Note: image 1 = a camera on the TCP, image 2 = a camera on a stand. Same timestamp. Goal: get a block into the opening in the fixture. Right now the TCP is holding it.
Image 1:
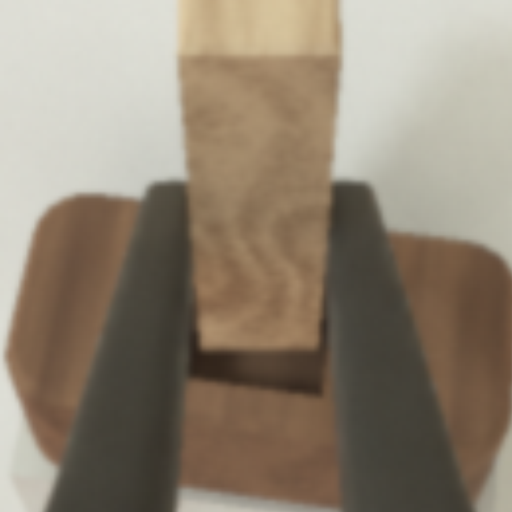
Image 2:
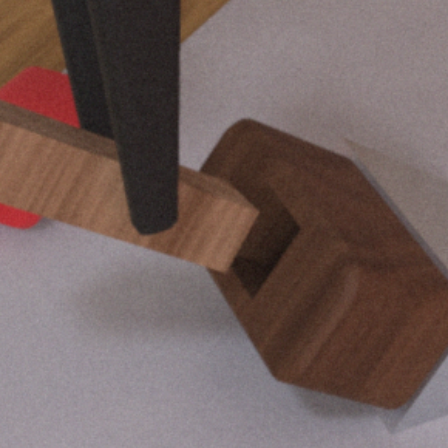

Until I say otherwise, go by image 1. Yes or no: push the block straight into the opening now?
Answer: No. Twist the block 8 degrees clockwise, as seen from its rear end. Then slide it straight in.
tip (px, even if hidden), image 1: (259, 297)
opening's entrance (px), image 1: (259, 319)
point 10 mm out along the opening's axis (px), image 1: (259, 289)
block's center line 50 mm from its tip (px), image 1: (259, 109)
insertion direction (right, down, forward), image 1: [0.00, 0.55, 0.83]
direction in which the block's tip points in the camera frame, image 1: [0.00, 0.55, 0.83]
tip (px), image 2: (230, 227)
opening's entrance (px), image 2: (259, 239)
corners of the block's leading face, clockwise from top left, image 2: (231, 188), (258, 214), (228, 268), (202, 240)
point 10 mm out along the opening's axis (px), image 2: (223, 227)
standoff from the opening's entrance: 0.0083 m
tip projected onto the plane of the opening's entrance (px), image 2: (260, 238)
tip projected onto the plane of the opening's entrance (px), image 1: (259, 321)
